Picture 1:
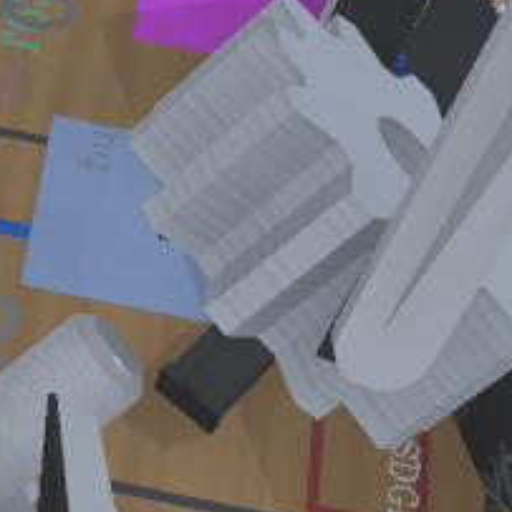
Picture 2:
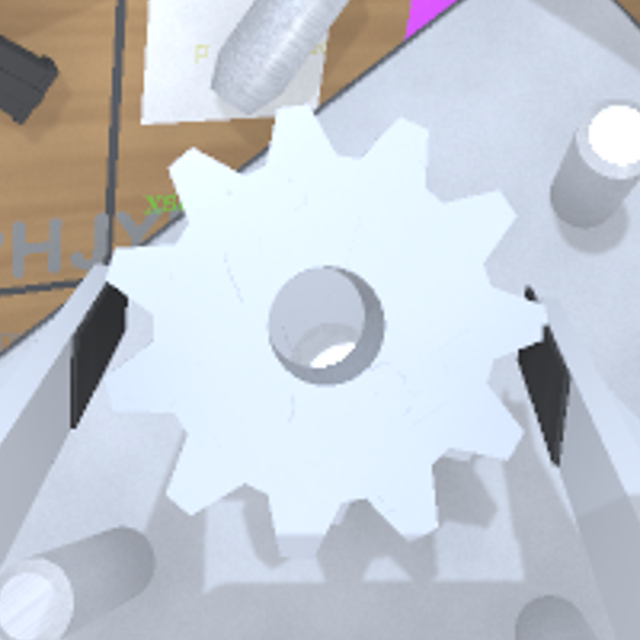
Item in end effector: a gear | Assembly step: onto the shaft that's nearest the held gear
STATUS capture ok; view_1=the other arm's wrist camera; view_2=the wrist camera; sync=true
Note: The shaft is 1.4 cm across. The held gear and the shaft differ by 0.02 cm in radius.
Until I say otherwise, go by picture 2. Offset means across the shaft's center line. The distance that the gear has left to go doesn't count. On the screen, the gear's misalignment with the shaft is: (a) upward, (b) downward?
(a) upward
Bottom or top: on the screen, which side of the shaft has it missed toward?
top
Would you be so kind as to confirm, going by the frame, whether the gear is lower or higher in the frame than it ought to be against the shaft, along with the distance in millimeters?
Higher, 5.8 mm
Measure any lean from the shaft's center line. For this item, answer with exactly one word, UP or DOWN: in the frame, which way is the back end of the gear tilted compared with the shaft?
DOWN
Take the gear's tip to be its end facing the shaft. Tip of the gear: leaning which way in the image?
Left
